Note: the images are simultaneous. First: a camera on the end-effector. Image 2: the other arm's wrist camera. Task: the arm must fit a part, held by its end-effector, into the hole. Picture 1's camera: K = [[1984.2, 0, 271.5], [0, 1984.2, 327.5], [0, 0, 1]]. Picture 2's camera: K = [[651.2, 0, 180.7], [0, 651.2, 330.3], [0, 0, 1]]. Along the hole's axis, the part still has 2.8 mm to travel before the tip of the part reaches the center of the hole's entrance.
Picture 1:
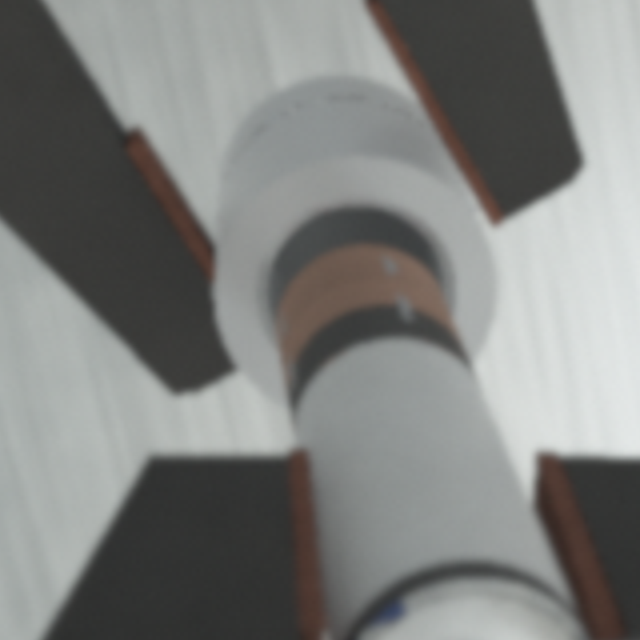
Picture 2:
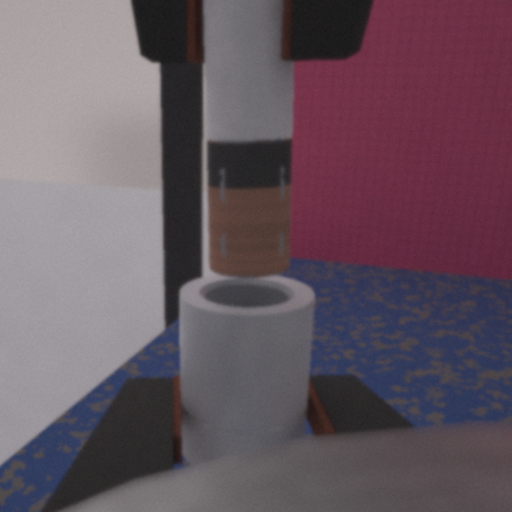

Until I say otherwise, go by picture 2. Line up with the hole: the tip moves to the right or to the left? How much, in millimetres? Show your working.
Tip at (249, 269), hole at (246, 292)
Gap along the axis ≈ 2.8 mm
Pushed straight in, it lands at (248, 289)
Its miss has a component of 2.0 px to the right
Scale that way ≈ 7.59 px/mm
Offset = 2.0 / 7.59 = 0.3 mm
=> left, 0.3 mm
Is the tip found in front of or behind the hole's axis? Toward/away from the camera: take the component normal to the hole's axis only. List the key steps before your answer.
Picture 2: tip at (249, 269), hole at (246, 292)
Picture 1: tip at (361, 324), hole at (356, 294)
Let g be the gap along the axis, d the offset away from picture 2's camera, and s the offset to the right in picture 2
s ≈ 0.3 mm
In picture 2 it looks 3.0 mm out along the axis: 0.95 g + 0.31 d = 3.0
In picture 1 it looks 1.9 mm out along the axis: 0.32 g + 0.92 d + 0.21 s = 1.9
Solving: g = 2.8 mm, d = 1.0 mm
=> behind
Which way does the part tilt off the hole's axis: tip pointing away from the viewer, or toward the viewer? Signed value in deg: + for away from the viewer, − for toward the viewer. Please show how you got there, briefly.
Tip at (249, 269)
30 mm back along its center line: (249, 17)
If it were straight, that would be at (256, 16)
The difference has a component of 0.7 px away from the viewer
At about 0.7 px/mm, that's 0.7 / 0.7 = 1.0 mm
Its rear end leans asin(1.0 / 30) = 2° that way, so its tip points toward the viewer
=> -2
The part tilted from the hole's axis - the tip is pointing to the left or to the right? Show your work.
Tip at (249, 269)
30 mm back along its center line: (249, 17)
If it were straight, that would be at (256, 16)
The difference has a component of 7.4 px to the left
At about 8.71 px/mm, that's 7.4 / 8.71 = 0.8 mm
Its rear end leans asin(0.8 / 30) = 2° that way, so its tip points to the right
=> right
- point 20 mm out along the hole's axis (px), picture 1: (379, 413)
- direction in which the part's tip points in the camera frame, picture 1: [-0.06, -0.35, 0.94]
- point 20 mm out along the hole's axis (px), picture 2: (250, 134)
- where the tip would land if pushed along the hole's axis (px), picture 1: (358, 309)
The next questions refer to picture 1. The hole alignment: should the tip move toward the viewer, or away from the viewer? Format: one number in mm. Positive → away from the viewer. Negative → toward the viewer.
-1.0
